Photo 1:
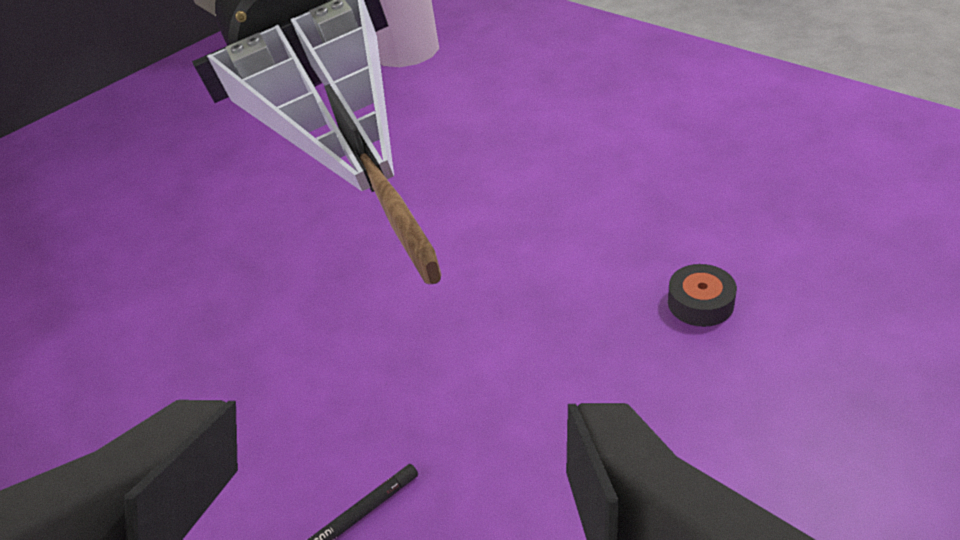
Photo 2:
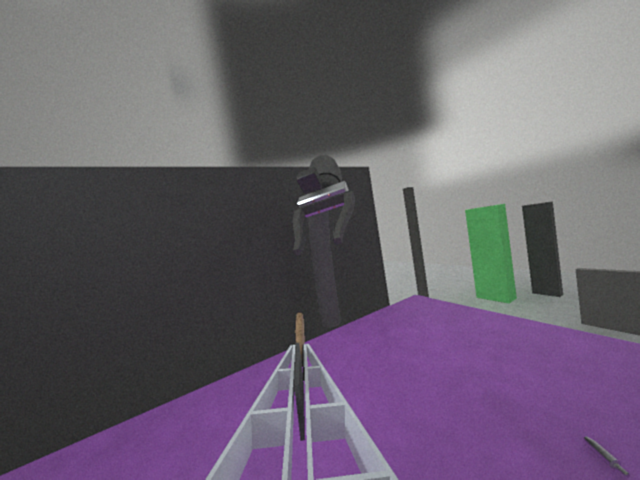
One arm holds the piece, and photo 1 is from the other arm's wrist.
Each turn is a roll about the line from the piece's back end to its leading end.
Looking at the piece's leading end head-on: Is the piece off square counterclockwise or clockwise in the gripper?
clockwise
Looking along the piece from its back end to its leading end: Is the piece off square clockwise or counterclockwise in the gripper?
counterclockwise
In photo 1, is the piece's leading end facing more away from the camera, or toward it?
toward
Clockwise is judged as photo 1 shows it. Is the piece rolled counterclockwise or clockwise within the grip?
clockwise
